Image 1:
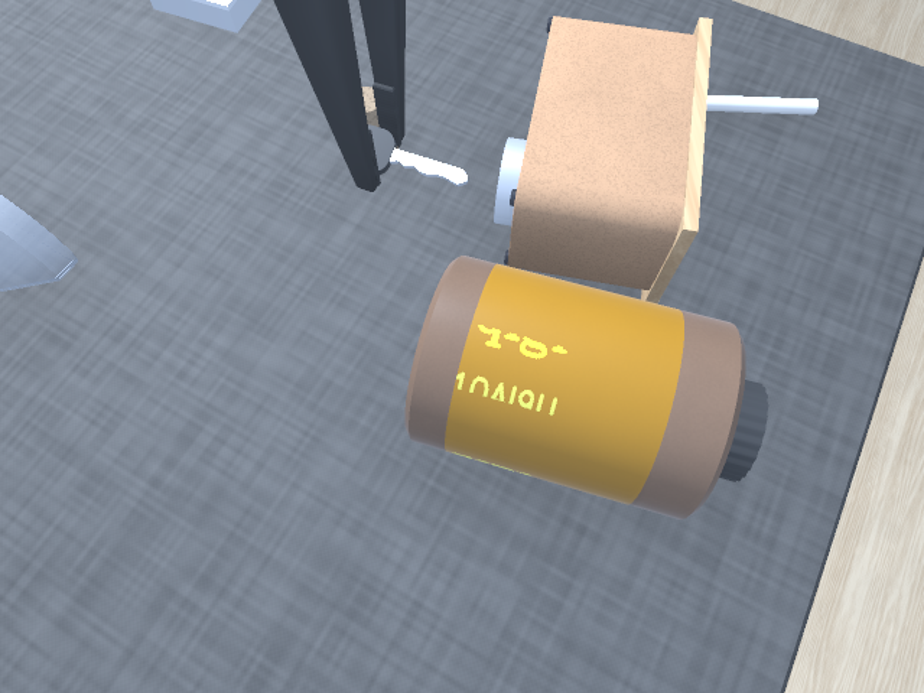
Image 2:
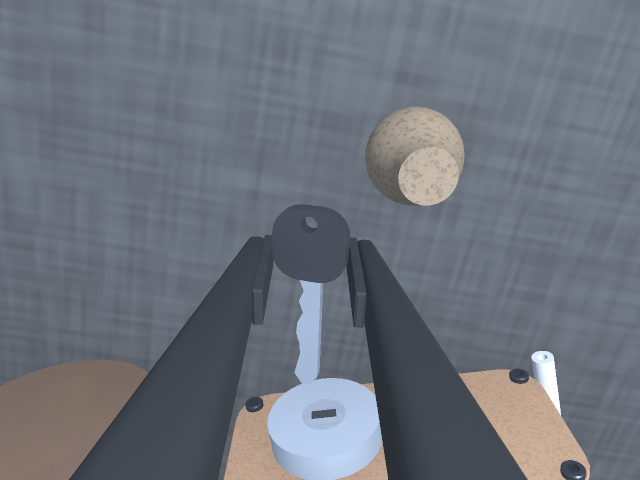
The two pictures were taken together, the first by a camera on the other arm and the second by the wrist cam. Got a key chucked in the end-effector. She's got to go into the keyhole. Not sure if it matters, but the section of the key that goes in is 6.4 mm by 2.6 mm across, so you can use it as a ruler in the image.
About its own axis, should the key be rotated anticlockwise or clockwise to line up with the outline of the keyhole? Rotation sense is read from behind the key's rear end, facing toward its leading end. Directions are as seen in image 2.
anticlockwise

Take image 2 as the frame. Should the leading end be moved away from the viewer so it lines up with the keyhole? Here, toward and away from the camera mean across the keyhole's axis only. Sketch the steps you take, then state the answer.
Image 2: leading end at [306, 381], keyhole at [323, 413]
Image 1: leading end at [467, 180], keyhole at [501, 181]
Let g be the gap along the axis, d the offset away from image 2's camera, and s the offset to the right in image 2
s ≈ -3.2 mm
In image 2 it looks 9.0 mm out along the axis: 0.76 g + 0.65 d + 0.01 s = 9.0
In image 1 it looks 12.7 mm out along the axis: 1.0 g - 0.05 d - 0.05 s = 12.7
Solving: g = 12.5 mm, d = -0.7 mm
Answer: yes

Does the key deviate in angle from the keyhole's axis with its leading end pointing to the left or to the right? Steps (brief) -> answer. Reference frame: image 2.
Leading end at [306, 381]
30 mm back along its center line: [309, 282]
If it were straight, that would be at [290, 282]
The difference has a component of 19.3 px to the right
At about 4.04 px/mm, that's 19.3 / 4.04 = 4.8 mm
Its rear end leans asin(4.8 / 30) = 9° that way, so its leading end points to the left
Answer: left

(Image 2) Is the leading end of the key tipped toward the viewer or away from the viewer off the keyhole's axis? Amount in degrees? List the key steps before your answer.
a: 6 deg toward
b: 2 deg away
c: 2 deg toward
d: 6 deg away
Leading end at [306, 381]
30 mm back along its center line: [309, 282]
If it were straight, that would be at [290, 282]
The difference has a component of 1.4 px toward the viewer
At about 1.8 px/mm, that's 1.4 / 1.8 = 0.8 mm
Its rear end leans asin(0.8 / 30) = 2° that way, so its leading end points away from the viewer
Answer: b

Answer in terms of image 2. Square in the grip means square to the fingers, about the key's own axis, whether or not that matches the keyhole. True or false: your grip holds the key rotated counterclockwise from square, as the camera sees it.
False

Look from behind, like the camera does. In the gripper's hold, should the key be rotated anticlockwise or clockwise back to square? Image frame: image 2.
It should be rotated anticlockwise by 16 degrees.
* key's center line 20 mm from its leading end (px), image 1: [418, 165]
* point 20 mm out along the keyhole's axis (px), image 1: [450, 172]
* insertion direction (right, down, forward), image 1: [0.98, 0.18, -0.09]
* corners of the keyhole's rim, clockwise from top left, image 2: [311, 411], [336, 408], [336, 416], [311, 419]
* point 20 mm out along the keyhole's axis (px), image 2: [314, 354]
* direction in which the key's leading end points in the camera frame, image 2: [-0.03, 0.92, 0.39]
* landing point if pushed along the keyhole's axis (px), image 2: [312, 417]
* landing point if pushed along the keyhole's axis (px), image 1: [500, 185]
